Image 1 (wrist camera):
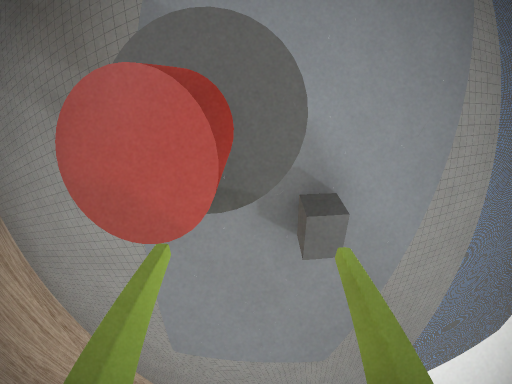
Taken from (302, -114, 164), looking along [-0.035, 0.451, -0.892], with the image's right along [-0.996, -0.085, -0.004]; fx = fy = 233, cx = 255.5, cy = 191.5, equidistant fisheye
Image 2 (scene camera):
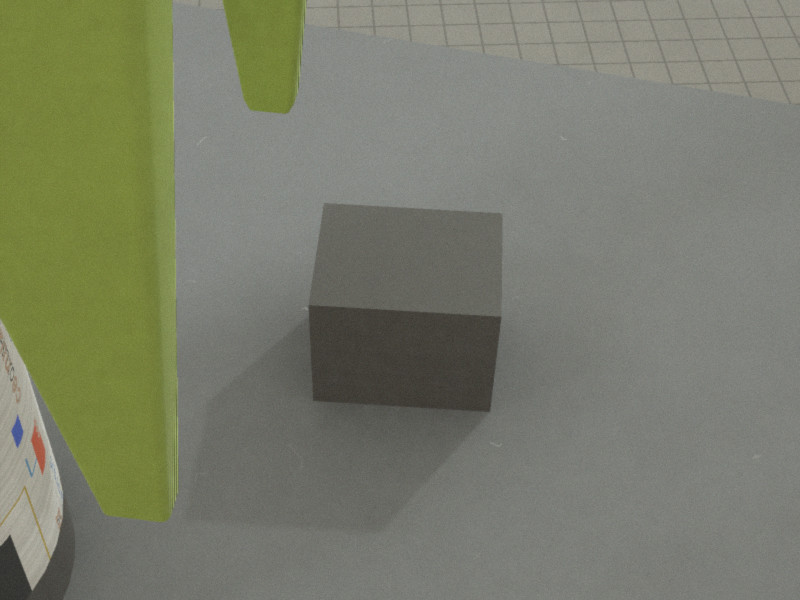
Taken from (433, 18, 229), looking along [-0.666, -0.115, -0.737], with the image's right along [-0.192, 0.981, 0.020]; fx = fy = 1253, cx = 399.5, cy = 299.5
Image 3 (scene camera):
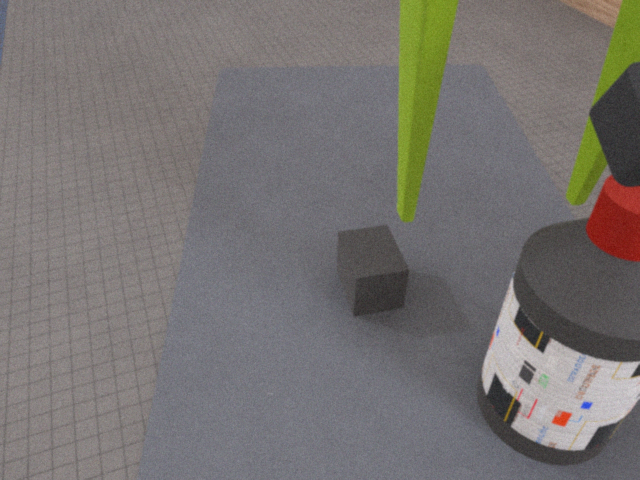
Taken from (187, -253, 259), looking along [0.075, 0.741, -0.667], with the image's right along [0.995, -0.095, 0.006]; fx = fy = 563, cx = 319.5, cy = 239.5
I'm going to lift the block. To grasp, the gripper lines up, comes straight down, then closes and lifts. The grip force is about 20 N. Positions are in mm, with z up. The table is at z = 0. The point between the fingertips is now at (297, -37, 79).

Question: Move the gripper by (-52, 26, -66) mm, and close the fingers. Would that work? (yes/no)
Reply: yes

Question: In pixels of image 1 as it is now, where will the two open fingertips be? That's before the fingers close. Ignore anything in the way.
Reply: (263, 226) and (362, 225)

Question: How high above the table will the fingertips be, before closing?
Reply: 13 mm
